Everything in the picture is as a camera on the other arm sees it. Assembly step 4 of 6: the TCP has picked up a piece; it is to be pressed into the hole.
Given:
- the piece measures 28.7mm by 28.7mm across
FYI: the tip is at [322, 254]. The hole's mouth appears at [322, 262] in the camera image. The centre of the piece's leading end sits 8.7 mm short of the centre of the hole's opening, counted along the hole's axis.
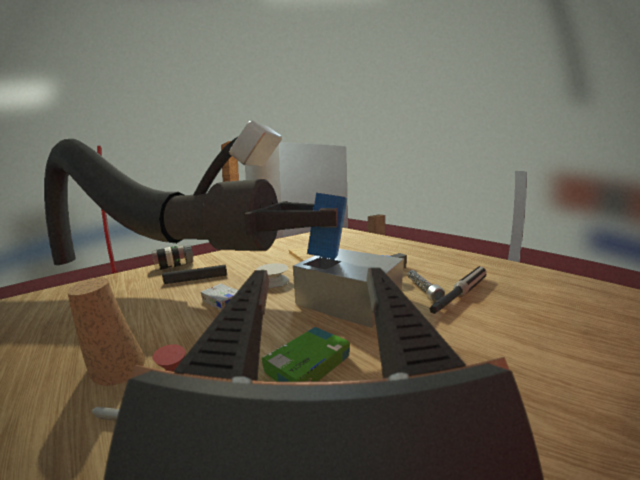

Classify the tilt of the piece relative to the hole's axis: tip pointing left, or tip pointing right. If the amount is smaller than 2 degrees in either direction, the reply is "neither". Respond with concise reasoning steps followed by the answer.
Tip at [322, 254]
50 mm back along its center line: [330, 206]
If it were straight, that would be at [321, 206]
The difference has a component of 9.5 px right
At about 1.01 px/mm, that's 9.5 / 1.01 = 9.4 mm
Its upper end leans asin(9.4 / 50) = 11° that way, so its tip points left
=> left
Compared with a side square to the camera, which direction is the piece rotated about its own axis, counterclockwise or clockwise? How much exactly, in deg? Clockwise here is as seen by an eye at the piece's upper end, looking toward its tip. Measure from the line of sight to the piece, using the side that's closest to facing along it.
clockwise, 9 degrees
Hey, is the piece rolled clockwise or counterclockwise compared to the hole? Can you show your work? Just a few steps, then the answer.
Across its tip, its midline runs from [309, 252] to [336, 257]
Matched to the hole, that would run from [311, 251] to [334, 258]
So it's rolled about 25° counterclockwise
=> counterclockwise
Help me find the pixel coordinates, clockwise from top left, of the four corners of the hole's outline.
[301, 264], [319, 256], [342, 261], [326, 269]
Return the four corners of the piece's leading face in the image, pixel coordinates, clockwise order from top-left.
[305, 254], [312, 250], [338, 255], [334, 259]
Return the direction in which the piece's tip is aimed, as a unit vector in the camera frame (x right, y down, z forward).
[-0.16, 0.98, 0.11]
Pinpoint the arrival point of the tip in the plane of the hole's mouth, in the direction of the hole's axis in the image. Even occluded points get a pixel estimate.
[323, 262]
